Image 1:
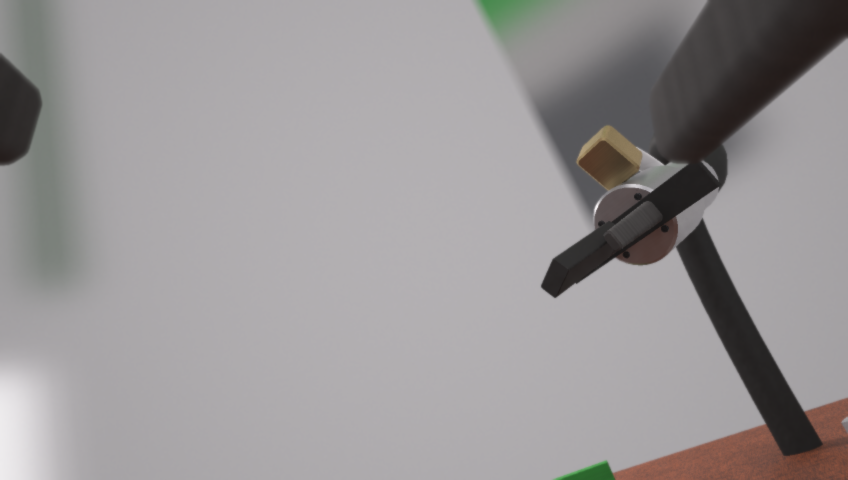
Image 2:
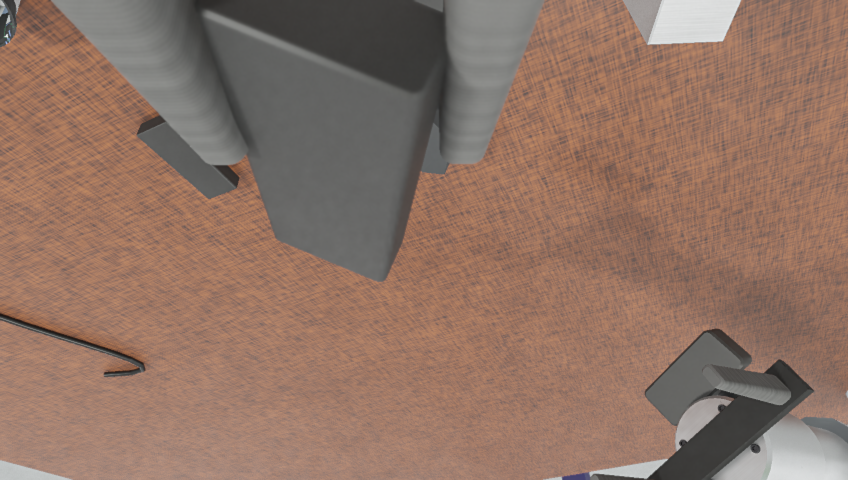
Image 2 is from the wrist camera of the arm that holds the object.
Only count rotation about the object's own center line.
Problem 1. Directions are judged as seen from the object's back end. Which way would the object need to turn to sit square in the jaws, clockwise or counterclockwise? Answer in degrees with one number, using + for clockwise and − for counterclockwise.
-21.6
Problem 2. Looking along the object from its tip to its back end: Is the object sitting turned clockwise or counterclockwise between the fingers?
Counterclockwise
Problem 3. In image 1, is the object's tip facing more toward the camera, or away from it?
Toward
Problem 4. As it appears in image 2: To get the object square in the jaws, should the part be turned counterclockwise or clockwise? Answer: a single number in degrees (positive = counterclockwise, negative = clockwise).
21.6
